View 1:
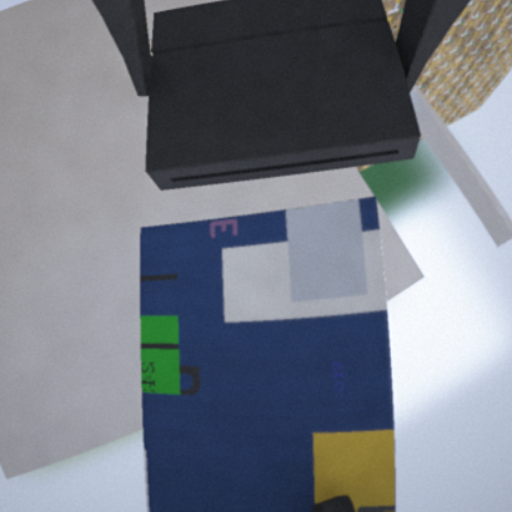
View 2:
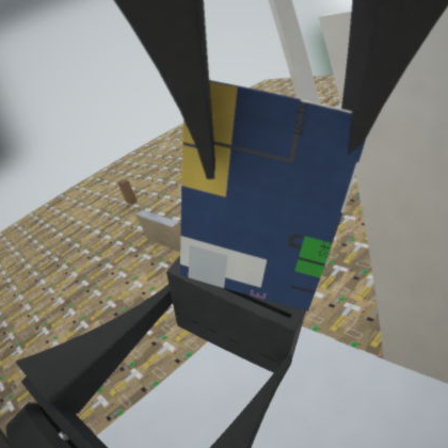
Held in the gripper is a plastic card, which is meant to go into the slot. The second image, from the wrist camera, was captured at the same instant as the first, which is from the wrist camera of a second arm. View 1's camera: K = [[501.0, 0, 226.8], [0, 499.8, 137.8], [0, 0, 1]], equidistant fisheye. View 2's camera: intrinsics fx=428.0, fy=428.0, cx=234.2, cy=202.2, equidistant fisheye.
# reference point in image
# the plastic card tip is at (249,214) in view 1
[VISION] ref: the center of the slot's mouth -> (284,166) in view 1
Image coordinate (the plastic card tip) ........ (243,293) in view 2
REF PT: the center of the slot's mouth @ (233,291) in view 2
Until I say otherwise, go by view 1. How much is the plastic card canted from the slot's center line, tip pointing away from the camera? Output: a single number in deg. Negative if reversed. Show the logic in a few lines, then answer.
If it were straight, the plastic card would be seen about 69° from end-on
It's seen about 77° from end-on
Its tail end leans 77 - 69 = 8° away from the camera, so its tip points towards the camera
Final answer: -8
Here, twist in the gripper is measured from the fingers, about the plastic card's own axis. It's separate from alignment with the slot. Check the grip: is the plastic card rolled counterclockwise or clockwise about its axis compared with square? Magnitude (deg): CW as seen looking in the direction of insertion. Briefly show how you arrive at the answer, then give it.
Across its tip, its midline runs from (146,226) to (369,197)
Square in the fingers, that would run from (166,232) to (358,189)
So it's rolled about 17° clockwise
Final answer: 17 deg clockwise
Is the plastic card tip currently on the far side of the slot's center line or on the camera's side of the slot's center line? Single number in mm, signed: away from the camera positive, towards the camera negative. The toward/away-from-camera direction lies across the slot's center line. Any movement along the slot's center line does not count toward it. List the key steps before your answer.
View 1: tip at (249,214), slot at (284,166)
View 2: tip at (243,293), slot at (233,291)
Let g be the gap along the axis, d the offset away from view 1's camera, and s the offset to the right in view 1
s ≈ -8.6 mm
In view 1 it looks 9.5 mm out along the axis: 0.9 g + 0.43 d + 0.02 s = 9.5
In view 2 it looks 3.8 mm across the axis (right is positive): 0.55 d - 0.84 s = 3.8
Solving: g = 13.7 mm, d = -6.2 mm
Final answer: -6.2
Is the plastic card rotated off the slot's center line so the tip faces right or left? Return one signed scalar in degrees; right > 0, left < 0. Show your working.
Tip at (249,214)
50 mm back along its center line: (259,449)
If it were straight, that would be at (263,454)
The difference has a component of 4.9 px left
At about 5.13 px/mm, that's 4.9 / 5.13 = 1.0 mm
Its tail end leans asin(1.0 / 50) = 1° that way, so its tip points right
Final answer: 1
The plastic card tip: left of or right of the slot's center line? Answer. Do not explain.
Left
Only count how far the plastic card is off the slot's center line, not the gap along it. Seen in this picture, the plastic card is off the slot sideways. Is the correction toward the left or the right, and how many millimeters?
Toward the right, 8.6 mm
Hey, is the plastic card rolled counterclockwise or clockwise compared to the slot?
Counterclockwise
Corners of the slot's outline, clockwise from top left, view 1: (170,178), (399,149), (398,153), (172,181)
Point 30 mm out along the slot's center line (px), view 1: (295,291)
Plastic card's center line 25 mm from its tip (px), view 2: (251,250)
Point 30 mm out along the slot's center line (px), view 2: (234,248)
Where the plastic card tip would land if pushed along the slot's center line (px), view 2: (242,310)
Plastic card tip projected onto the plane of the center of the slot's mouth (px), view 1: (245,157)
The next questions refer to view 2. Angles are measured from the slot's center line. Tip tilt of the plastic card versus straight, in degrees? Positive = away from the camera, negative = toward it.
-6°
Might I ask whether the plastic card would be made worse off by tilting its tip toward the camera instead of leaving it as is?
Yes
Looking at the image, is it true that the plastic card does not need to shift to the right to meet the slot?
Yes
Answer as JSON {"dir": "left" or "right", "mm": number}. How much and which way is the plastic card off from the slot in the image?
{"dir": "right", "mm": 4.0}
